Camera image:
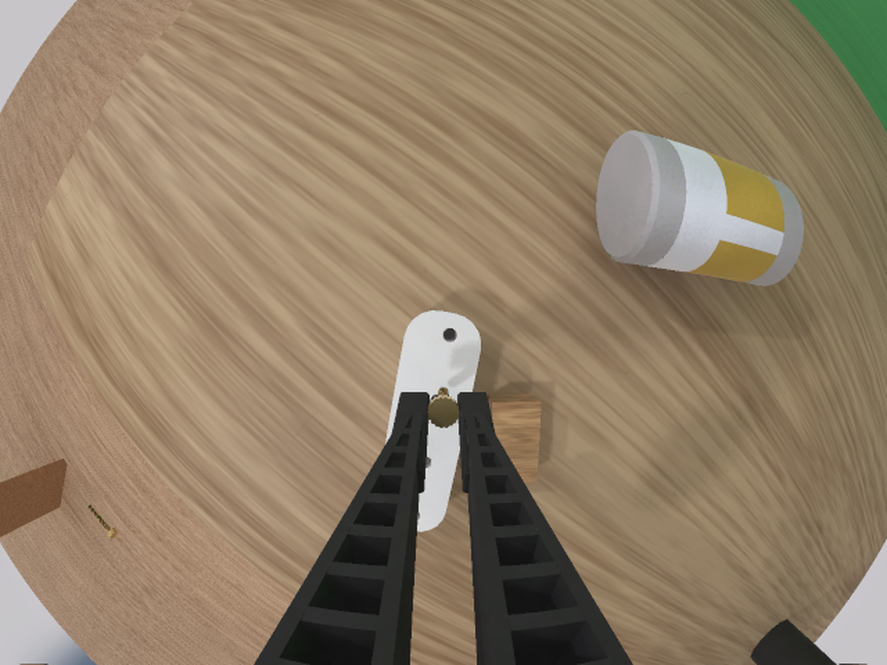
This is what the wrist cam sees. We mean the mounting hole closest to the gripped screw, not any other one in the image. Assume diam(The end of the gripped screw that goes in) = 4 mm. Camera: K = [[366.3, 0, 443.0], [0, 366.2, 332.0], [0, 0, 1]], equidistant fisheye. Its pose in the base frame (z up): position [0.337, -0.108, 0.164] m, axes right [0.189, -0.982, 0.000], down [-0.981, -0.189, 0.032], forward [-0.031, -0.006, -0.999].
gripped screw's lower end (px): [443, 391]
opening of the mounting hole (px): [437, 401]
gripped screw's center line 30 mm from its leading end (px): [443, 411]
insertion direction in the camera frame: [0.00, -0.03, 1.00]
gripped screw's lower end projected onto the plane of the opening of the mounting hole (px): [443, 389]
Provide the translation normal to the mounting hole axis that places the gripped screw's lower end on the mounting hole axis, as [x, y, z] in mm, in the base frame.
[-5.4, 1.4, 0.0]
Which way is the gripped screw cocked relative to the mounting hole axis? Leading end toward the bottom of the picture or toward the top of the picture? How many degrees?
0°
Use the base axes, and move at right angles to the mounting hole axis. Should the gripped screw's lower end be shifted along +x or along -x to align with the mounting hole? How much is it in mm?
-x, 5 mm
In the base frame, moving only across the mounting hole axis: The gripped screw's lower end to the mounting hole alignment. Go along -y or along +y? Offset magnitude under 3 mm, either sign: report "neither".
neither
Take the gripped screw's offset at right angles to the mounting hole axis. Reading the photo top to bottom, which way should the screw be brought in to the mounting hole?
Toward the bottom
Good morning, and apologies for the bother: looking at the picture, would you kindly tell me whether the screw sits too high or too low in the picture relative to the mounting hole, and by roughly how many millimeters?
Too high, by 5 mm
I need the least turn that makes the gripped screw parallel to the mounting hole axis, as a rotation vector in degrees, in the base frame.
[0, 0, 0]
